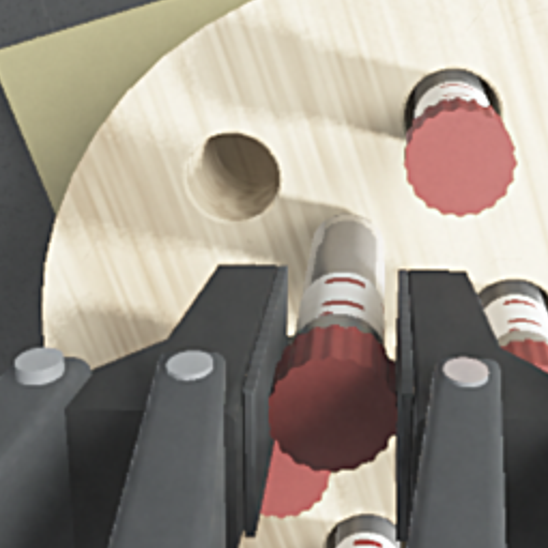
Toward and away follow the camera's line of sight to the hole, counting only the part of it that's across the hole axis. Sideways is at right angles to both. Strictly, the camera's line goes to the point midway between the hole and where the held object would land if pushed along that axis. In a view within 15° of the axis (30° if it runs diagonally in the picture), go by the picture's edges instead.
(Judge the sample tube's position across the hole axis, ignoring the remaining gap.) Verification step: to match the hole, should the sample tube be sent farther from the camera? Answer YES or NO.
NO
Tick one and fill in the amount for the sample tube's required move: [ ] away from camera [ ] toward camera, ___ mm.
Toward camera, 2.7 mm
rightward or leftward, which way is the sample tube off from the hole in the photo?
rightward
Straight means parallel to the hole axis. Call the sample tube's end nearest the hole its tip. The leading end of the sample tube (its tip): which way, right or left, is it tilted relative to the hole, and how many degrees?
Left, 3°
